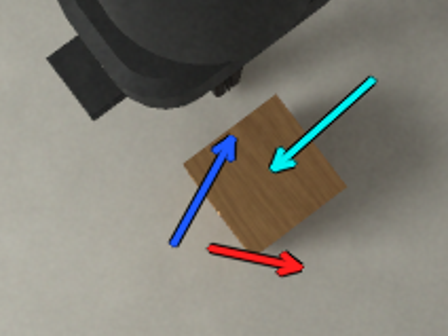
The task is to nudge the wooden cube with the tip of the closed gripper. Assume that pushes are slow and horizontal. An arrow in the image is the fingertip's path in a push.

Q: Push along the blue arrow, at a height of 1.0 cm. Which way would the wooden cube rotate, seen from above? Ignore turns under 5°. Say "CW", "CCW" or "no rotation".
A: CW
